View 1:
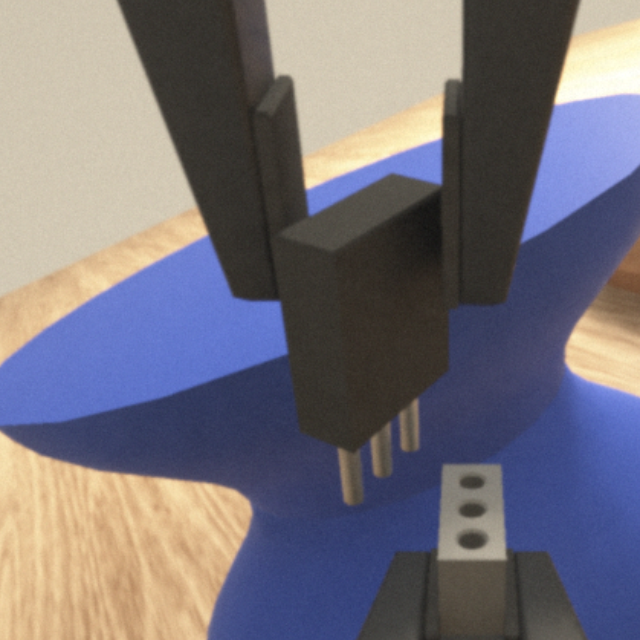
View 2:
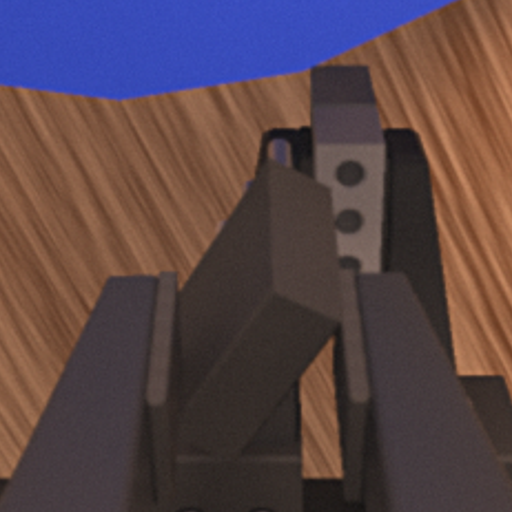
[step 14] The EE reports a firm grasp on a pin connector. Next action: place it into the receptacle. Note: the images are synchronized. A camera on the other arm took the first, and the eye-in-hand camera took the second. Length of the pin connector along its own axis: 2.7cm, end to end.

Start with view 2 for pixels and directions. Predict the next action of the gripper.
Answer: Tilt the pin connector's tail end 6 degrees toward the camera, pivoting on its tip. Roll it 30 degrees counterclockwise, as seen from its tail end. Move the pin connector 9.0 mm right and 4.8 mm away from the camera. Then push it straight in.
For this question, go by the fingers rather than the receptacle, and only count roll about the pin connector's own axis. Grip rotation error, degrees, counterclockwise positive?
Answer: -30°
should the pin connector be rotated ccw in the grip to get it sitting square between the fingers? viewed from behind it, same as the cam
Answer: yes
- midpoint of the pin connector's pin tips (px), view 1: (383, 471)
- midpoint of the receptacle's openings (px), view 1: (471, 508)
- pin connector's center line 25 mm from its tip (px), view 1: (367, 236)
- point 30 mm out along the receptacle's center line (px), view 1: (471, 197)
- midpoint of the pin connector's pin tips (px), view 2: (251, 189)
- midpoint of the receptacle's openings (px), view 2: (348, 223)
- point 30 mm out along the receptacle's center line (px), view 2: (371, 405)
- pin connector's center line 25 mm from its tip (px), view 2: (252, 360)
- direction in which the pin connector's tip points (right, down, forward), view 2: [-0.02, -0.54, 0.84]
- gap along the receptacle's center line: 1.6 mm
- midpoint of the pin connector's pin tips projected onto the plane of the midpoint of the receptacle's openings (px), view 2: (252, 182)
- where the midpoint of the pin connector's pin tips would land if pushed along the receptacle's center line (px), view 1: (384, 484)
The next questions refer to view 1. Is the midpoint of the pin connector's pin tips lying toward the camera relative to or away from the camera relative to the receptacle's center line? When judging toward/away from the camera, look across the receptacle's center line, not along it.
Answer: away
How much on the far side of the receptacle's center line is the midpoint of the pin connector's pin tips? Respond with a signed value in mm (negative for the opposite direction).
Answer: 5.0
